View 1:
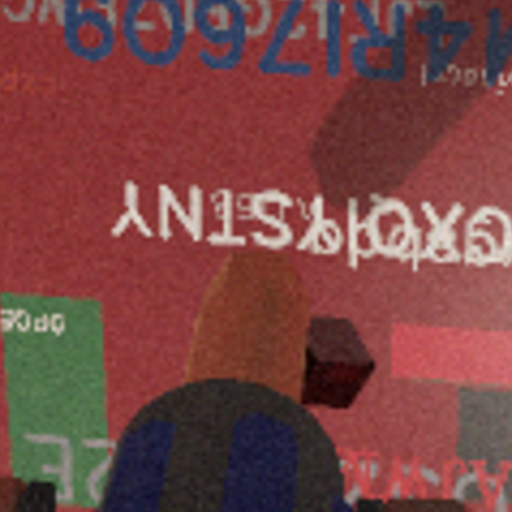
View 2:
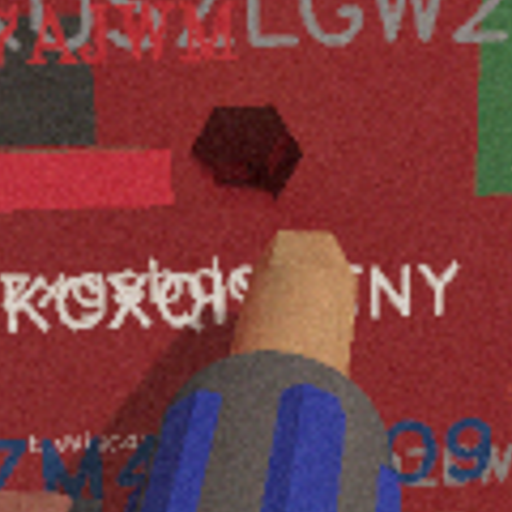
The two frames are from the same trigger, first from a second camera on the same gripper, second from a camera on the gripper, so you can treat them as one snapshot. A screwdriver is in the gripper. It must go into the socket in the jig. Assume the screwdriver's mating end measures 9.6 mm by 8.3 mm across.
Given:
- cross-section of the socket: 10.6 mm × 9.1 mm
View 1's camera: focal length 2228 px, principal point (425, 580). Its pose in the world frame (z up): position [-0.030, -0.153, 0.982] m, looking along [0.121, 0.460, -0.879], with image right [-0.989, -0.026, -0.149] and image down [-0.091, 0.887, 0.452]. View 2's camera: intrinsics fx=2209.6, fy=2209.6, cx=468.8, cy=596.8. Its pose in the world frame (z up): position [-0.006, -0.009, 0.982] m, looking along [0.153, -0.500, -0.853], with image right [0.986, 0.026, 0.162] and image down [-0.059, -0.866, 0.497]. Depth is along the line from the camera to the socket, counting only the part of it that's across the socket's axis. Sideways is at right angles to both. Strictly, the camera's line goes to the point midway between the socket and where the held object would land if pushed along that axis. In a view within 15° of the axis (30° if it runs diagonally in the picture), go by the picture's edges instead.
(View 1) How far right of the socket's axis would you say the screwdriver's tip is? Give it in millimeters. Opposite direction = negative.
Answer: -8.1
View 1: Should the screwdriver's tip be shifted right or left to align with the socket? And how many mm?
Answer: right, 8.1 mm
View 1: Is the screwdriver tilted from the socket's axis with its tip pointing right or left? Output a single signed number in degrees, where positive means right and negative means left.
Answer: -9
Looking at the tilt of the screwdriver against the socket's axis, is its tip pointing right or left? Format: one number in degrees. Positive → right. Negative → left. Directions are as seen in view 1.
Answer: -9
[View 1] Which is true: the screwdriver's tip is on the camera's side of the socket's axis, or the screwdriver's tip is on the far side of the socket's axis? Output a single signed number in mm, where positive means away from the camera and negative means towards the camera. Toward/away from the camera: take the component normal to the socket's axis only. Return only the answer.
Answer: -5.7
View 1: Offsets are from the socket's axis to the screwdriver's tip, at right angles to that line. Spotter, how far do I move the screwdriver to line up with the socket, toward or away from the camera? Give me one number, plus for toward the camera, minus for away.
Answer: -5.7 mm
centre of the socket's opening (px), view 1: (321, 362)
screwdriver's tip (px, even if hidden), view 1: (258, 293)
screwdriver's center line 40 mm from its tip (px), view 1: (225, 492)
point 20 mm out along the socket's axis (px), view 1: (277, 447)
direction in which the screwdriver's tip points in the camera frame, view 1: [-0.01, -0.48, 0.88]
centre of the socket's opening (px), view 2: (245, 155)
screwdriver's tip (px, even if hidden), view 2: (304, 274)
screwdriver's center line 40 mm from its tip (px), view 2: (272, 465)
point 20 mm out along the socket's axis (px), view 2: (263, 235)
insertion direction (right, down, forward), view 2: [-0.16, -0.50, 0.85]
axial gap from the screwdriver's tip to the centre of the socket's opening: 6.8 mm
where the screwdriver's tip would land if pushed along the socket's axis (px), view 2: (296, 247)
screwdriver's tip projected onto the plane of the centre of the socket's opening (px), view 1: (273, 268)
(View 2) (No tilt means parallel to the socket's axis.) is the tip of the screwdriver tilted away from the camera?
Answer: yes
